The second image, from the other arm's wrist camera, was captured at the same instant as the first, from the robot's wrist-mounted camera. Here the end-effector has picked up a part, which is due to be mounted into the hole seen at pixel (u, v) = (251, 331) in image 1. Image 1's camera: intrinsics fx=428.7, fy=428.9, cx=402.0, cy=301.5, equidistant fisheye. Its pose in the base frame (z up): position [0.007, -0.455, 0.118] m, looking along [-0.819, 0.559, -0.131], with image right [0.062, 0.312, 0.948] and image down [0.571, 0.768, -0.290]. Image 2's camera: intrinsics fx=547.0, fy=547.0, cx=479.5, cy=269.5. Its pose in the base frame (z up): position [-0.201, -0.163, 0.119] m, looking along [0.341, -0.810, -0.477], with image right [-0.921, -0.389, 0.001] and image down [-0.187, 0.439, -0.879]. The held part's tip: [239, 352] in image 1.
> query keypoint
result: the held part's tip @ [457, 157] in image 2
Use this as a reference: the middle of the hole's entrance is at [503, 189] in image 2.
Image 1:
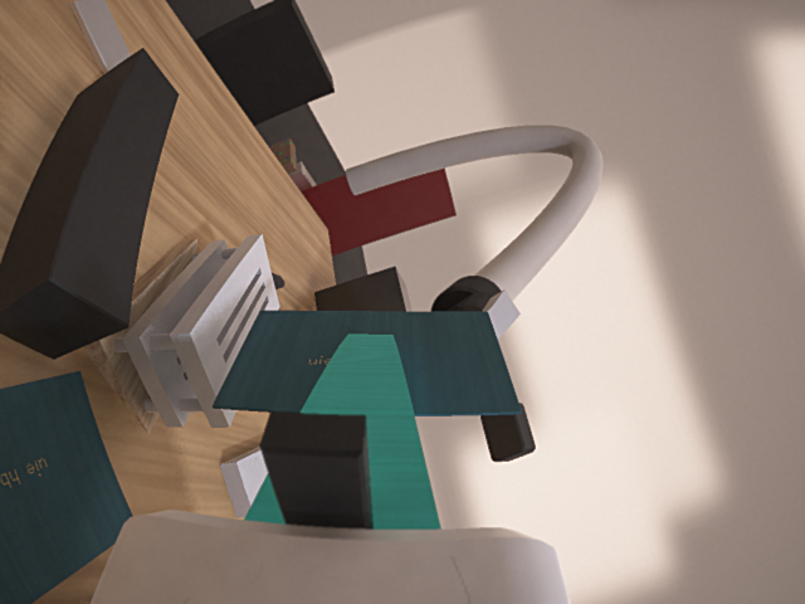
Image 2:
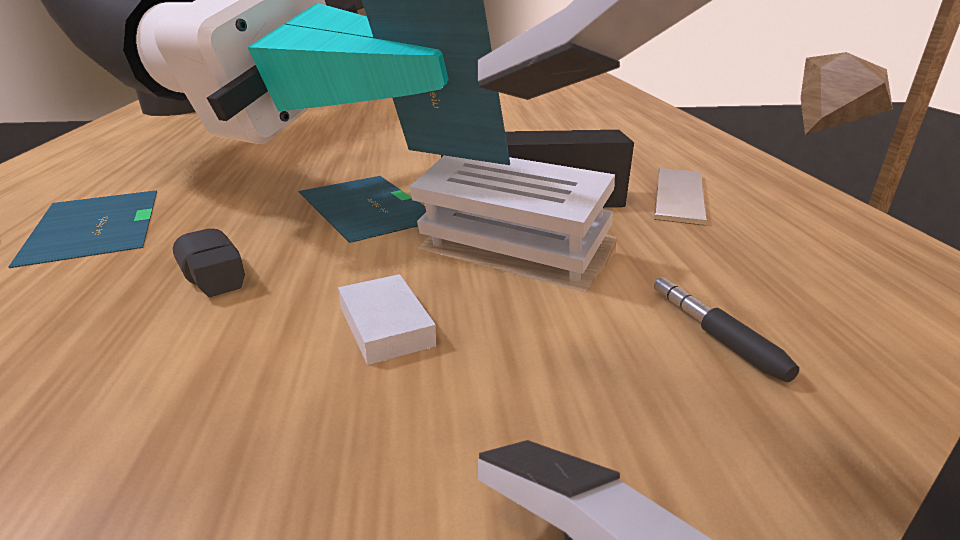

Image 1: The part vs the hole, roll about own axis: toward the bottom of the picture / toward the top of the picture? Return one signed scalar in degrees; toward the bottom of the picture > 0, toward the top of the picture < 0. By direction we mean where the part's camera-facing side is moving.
0
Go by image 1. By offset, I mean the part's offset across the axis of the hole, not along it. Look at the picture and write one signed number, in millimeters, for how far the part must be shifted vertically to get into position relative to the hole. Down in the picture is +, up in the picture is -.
-7 mm
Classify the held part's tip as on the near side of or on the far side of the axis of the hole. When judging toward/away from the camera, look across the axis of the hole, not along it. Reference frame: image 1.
Near side
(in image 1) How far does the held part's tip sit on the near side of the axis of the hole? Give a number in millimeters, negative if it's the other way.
28
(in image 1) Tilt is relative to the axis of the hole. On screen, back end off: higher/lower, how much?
Lower, 6°
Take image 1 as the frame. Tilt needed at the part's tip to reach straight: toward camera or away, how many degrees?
Away, 2°
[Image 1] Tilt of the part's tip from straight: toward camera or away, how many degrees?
Toward, 2°
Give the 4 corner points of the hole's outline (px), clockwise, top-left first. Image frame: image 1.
[267, 295], [268, 301], [231, 379], [229, 372]
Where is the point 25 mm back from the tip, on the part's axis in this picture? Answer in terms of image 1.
[312, 354]
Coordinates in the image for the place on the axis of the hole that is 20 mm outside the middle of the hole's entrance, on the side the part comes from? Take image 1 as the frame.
[298, 327]
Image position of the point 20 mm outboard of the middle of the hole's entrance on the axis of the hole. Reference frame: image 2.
[499, 147]
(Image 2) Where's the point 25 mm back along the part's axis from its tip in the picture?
[445, 107]
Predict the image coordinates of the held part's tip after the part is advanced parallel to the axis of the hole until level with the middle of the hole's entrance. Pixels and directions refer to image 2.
[459, 169]
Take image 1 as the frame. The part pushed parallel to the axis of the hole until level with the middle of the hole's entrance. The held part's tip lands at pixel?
[222, 353]
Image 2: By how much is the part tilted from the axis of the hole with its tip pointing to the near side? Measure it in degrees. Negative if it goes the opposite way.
-5
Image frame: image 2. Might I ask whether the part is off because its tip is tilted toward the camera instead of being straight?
No
